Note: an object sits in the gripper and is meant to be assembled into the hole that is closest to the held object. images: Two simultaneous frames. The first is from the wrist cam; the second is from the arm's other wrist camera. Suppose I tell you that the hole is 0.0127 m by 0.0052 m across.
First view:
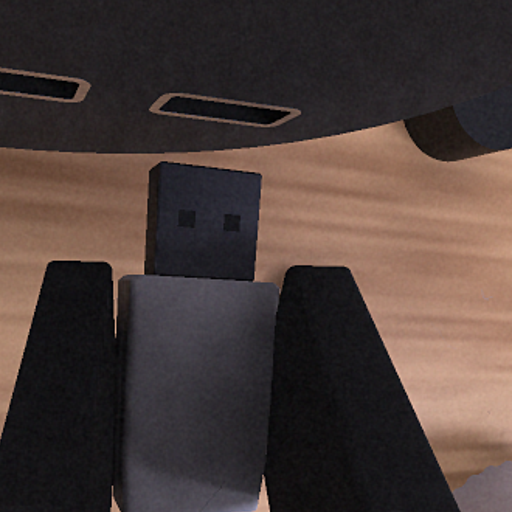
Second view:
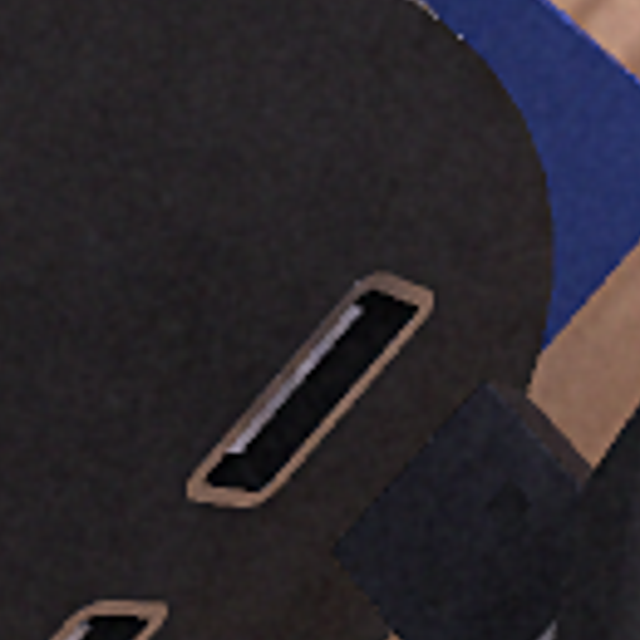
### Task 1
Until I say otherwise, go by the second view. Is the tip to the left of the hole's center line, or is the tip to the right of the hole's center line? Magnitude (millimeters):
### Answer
right, 2 mm
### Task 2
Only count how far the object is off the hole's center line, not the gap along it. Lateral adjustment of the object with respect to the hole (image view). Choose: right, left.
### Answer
Left
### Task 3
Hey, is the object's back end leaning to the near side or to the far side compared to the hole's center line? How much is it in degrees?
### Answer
near side, 1°
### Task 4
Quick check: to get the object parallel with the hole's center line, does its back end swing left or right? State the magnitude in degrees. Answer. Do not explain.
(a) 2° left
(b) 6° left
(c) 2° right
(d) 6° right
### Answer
c
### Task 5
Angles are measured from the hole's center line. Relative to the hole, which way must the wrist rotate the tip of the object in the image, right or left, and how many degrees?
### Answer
Left, 2 degrees
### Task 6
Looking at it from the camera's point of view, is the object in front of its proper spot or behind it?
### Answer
behind
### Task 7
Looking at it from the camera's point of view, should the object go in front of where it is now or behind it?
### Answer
front
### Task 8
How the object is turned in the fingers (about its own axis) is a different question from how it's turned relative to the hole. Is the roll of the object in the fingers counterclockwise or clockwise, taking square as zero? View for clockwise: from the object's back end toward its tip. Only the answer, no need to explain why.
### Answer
clockwise
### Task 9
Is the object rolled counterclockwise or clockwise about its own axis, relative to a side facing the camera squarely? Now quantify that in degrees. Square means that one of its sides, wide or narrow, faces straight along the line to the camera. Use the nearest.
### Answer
counterclockwise, 18°
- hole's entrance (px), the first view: (224, 111)
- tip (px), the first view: (205, 170)
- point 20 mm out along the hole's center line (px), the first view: (213, 308)
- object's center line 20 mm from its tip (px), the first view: (194, 348)
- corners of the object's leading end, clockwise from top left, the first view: (148, 168), (159, 160), (263, 173), (245, 180)
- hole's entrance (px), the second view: (312, 393)
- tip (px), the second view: (427, 469)
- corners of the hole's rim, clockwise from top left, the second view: (367, 285), (421, 306), (260, 493), (198, 483)
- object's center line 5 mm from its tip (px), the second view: (486, 538)
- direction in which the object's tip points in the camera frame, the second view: [-0.64, -0.66, 0.39]
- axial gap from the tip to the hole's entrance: 5 mm
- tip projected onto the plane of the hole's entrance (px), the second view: (368, 404)
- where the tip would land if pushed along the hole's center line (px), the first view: (207, 123)
